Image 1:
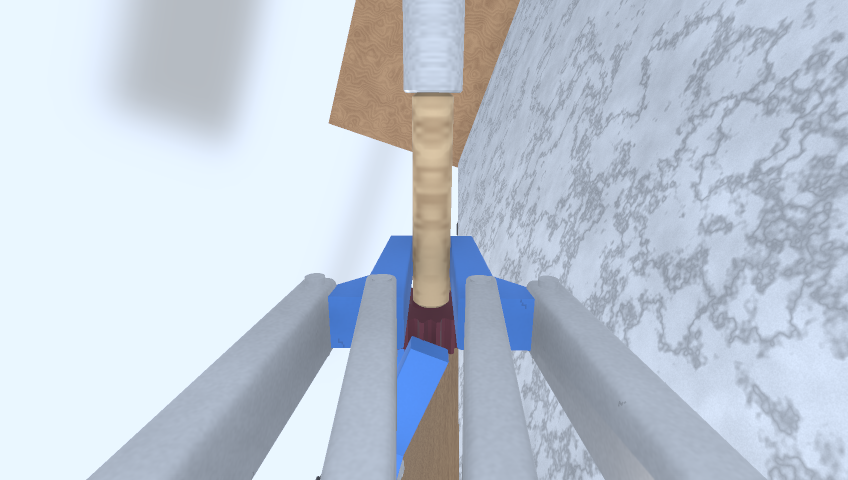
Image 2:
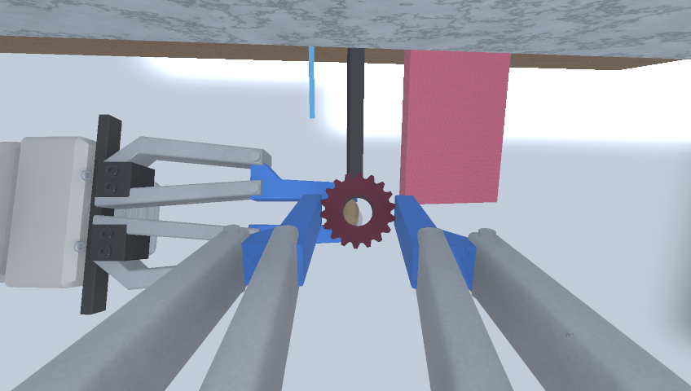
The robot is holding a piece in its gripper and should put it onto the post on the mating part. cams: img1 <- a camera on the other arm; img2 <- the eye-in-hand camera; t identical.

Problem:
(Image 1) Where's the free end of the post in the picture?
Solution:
(430, 301)
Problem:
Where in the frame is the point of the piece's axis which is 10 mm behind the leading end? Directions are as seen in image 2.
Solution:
(357, 210)
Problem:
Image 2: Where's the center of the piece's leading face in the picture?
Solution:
(357, 212)
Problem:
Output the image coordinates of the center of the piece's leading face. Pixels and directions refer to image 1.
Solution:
(428, 302)
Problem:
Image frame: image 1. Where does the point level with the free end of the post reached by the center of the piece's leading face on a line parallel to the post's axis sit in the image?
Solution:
(428, 294)
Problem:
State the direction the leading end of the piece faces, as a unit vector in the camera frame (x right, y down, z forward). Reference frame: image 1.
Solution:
[0.00, -0.95, -0.30]
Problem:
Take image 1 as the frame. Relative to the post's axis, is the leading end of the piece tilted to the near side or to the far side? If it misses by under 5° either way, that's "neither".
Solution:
neither
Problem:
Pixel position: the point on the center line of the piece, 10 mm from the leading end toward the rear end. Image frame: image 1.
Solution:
(427, 327)
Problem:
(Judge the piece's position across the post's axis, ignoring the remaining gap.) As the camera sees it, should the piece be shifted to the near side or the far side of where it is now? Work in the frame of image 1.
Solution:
the near side
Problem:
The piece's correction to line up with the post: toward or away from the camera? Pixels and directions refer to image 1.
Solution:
Toward
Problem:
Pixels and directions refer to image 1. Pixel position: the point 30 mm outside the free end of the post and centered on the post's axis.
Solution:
(430, 378)
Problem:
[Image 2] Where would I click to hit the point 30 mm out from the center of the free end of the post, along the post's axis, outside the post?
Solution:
(342, 204)
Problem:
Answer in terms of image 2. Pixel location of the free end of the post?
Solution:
(345, 210)
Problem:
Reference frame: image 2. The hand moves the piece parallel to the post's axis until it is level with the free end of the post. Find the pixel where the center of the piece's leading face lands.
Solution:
(357, 212)
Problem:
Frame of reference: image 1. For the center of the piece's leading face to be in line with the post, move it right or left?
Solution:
right
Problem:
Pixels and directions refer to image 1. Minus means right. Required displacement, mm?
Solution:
-0.9 mm
